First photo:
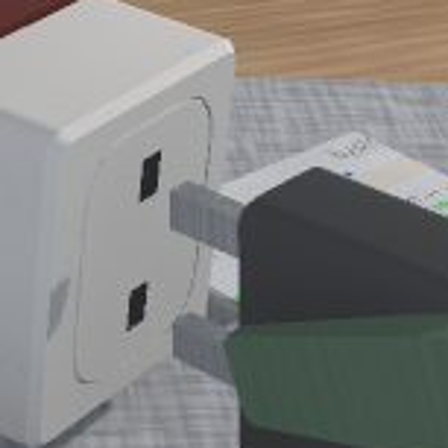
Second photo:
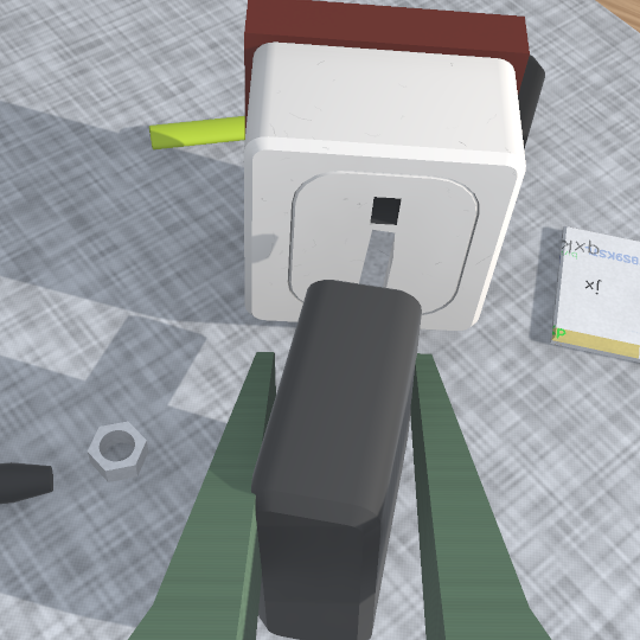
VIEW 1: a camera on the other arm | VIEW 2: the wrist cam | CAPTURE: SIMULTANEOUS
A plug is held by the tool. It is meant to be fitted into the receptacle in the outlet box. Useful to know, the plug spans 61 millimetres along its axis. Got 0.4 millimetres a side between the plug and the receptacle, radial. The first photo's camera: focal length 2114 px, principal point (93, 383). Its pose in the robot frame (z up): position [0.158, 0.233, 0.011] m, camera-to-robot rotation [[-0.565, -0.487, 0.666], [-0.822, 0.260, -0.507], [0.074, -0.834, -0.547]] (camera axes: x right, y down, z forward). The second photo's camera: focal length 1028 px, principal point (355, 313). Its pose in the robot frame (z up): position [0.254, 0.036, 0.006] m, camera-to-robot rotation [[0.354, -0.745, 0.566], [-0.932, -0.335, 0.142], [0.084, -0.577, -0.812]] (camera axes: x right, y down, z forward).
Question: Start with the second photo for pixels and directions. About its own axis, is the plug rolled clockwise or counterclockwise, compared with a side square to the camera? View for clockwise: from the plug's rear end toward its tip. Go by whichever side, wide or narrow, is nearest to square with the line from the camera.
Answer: Counterclockwise
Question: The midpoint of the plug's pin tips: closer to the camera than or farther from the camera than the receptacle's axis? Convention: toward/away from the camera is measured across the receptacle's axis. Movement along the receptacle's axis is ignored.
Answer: Farther
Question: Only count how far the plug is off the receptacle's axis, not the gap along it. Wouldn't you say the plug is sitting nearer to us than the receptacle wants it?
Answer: No
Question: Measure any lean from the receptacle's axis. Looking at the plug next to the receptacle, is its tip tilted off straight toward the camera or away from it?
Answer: Its tip is tilted off away from the camera.
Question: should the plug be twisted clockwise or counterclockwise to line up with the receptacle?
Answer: clockwise
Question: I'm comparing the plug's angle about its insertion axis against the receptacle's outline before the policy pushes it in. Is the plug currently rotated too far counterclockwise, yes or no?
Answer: Yes.
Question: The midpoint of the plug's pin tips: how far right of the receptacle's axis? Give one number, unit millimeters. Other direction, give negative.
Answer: 0.2
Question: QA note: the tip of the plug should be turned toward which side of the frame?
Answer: Left
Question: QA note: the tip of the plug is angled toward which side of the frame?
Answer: Right
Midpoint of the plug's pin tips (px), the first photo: (178, 269)
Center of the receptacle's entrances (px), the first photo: (143, 242)
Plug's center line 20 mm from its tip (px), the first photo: (280, 316)
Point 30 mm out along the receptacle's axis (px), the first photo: (318, 314)
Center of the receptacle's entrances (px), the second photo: (379, 250)
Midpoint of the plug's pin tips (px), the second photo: (380, 284)
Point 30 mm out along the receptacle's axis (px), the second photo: (379, 388)
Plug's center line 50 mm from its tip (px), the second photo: (326, 520)
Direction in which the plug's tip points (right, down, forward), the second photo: [0.18, -0.74, 0.65]
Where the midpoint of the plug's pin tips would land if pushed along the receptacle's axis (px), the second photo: (380, 258)
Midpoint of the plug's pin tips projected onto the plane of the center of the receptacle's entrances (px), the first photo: (143, 255)
